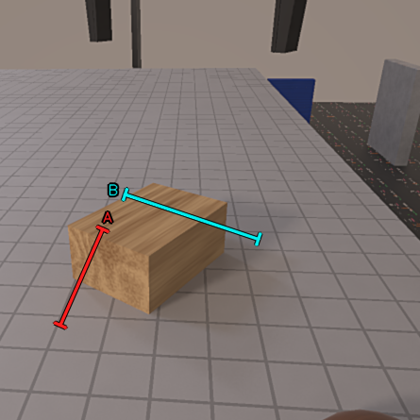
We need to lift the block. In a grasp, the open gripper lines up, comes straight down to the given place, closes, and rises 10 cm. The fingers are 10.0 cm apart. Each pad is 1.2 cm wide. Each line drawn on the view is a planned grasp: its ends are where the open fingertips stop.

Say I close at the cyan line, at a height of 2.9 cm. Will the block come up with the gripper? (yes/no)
yes
